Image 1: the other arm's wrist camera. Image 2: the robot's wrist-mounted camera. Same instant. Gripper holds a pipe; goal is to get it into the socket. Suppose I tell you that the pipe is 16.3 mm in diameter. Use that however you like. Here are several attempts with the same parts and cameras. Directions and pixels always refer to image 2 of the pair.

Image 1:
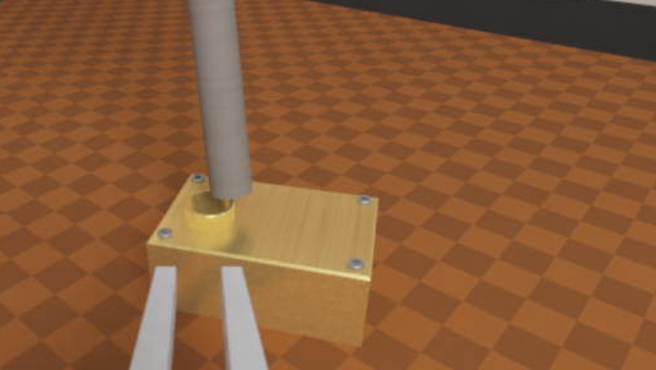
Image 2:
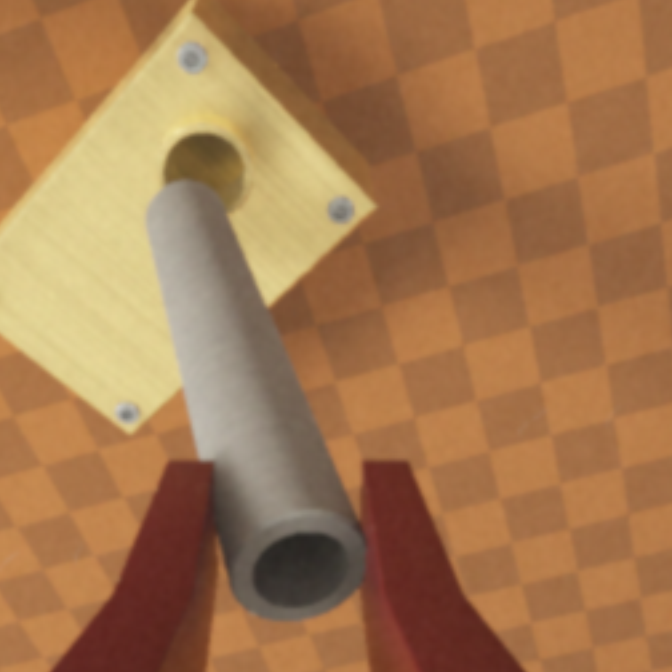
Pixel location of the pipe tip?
[186, 221]

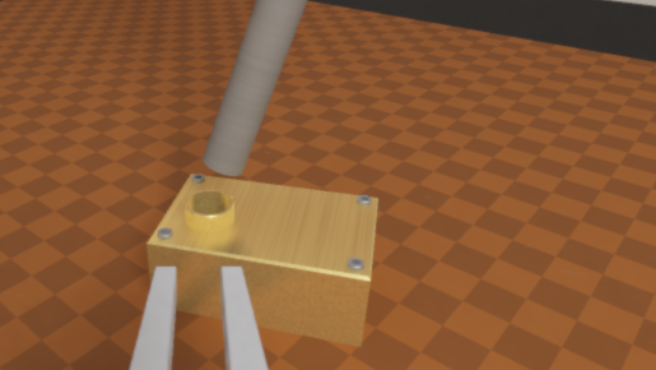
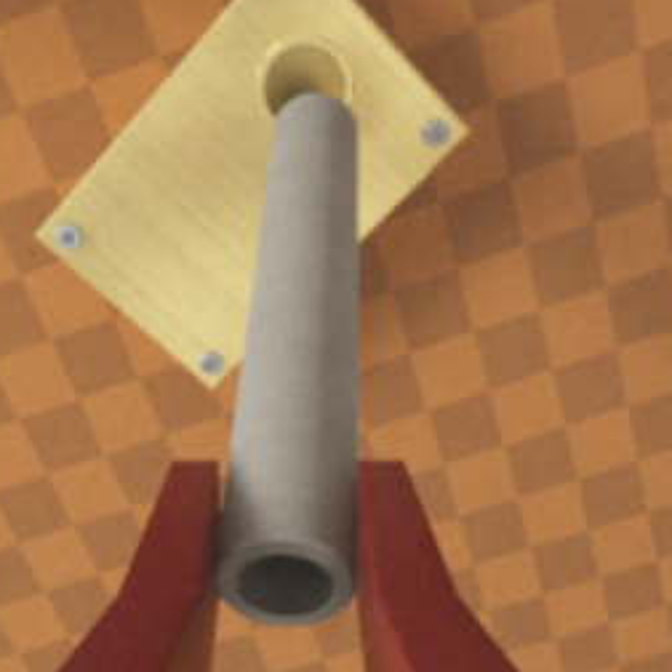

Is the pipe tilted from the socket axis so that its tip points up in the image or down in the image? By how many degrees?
18.9° up

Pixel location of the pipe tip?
[316, 135]

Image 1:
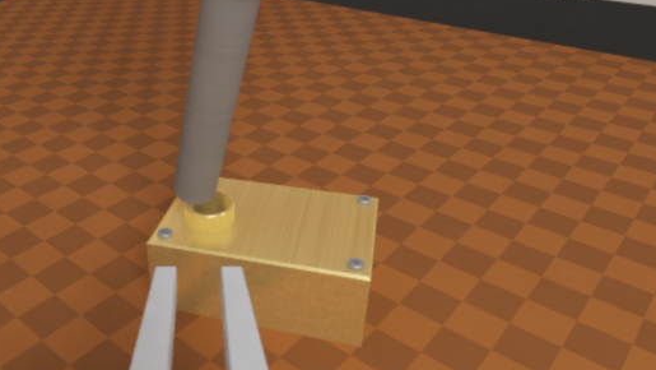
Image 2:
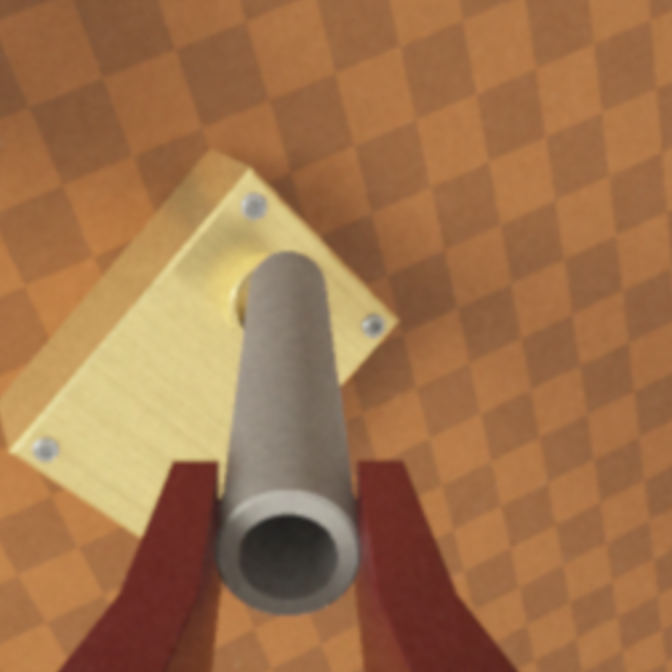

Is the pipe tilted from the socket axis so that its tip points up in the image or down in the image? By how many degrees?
0.0°

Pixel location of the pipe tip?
[288, 289]
